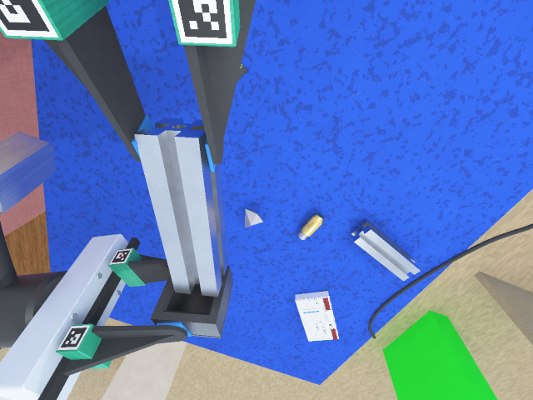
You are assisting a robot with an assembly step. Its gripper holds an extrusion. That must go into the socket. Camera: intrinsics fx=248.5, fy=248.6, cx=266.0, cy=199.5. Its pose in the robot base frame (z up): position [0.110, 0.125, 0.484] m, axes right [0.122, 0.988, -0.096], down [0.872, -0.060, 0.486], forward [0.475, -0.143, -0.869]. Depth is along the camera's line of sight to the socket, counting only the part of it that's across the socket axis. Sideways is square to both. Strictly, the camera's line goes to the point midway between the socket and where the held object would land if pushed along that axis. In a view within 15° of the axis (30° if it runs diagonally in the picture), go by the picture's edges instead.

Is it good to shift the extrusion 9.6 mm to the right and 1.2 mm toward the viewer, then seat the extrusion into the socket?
Not yet. That move goes the wrong way. Tilt the extrusion's tail end 7 degrees to the left and 6 degrees toward the viewer, pivoting on its tip. Move the extrusion 9.6 mm to the left and 1.2 mm toward the viewer. Then guide it straight in.

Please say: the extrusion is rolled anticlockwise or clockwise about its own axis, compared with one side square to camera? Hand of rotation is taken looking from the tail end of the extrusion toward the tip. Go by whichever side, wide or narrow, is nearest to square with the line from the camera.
Clockwise

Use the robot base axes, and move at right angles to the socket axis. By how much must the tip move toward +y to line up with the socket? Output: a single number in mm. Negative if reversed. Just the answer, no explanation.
-7.3

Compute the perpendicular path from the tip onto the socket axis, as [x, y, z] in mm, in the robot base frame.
[0.5, -7.3, 6.3]

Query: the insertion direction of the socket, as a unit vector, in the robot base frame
[0.97, -0.11, -0.20]

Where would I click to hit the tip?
(203, 277)

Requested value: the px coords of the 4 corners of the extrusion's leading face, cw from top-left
(190, 260), (227, 264), (217, 296), (175, 292)

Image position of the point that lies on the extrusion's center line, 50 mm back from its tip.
(194, 223)

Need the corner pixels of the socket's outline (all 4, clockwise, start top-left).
(180, 270), (218, 273), (207, 312), (165, 308)

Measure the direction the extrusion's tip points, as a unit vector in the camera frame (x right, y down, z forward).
[-0.03, 0.85, 0.53]

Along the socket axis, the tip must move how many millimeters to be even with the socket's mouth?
7.4 mm

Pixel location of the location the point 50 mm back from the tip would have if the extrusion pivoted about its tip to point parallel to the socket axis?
(186, 231)

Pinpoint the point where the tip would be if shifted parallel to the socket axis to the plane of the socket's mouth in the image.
(205, 282)

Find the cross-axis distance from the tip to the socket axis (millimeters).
9.7 mm
